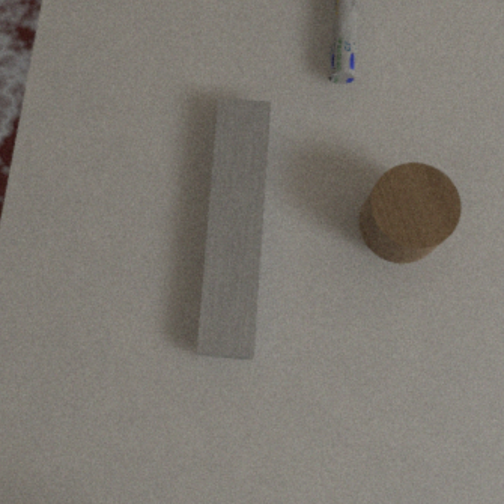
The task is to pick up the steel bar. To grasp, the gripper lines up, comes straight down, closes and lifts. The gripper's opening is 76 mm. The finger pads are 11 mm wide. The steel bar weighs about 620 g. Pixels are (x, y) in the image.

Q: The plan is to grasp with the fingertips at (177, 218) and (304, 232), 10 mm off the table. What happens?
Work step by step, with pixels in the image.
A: Way in: clear.
The fingers overlap it by 6 mm from their tips.
Width at the pads: 32 mm
Once gripped, the pads press on it head-on.
Weight: about 620 g
Center of mass: (235, 225), 1 mm horizontally from the middle of where it's gripped
The pads can hold that.
Answer: It's held firmly, and lifts cleanly.
